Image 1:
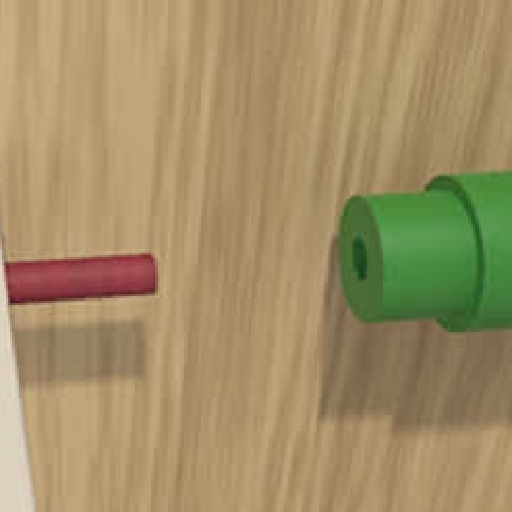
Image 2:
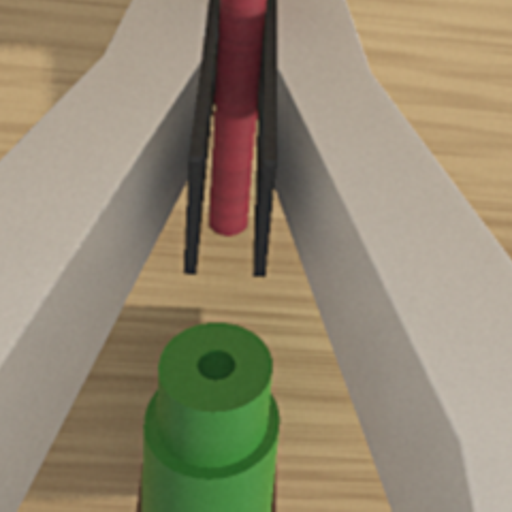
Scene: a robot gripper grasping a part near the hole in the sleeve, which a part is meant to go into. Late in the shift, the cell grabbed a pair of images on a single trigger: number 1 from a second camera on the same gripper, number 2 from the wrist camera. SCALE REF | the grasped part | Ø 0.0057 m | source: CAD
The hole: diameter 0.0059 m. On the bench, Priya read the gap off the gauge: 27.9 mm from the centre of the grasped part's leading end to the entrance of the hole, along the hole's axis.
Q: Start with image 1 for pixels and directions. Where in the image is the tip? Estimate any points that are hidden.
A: (154,273)
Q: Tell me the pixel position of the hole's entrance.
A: (359,259)
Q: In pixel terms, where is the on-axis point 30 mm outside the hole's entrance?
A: (138,274)
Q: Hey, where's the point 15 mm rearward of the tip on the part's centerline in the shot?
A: (42,281)
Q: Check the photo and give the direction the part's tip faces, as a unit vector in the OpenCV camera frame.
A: [1.00, -0.07, 0.05]
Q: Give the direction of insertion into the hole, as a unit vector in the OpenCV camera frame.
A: [1.00, -0.07, 0.05]
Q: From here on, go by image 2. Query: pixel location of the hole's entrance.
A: (216,364)
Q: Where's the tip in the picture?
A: (227,224)
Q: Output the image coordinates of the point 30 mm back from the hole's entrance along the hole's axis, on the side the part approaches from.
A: (226,210)
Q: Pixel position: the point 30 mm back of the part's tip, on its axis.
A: (240,39)
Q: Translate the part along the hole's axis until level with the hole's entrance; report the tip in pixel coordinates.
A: (218,367)
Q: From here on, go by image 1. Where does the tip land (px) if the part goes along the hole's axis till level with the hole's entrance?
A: (361,259)
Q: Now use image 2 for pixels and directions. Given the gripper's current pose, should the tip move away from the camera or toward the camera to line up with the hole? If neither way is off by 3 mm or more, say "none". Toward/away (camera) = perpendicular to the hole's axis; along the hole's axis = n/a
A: none
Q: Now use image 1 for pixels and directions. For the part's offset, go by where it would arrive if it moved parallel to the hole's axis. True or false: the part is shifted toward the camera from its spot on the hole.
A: True
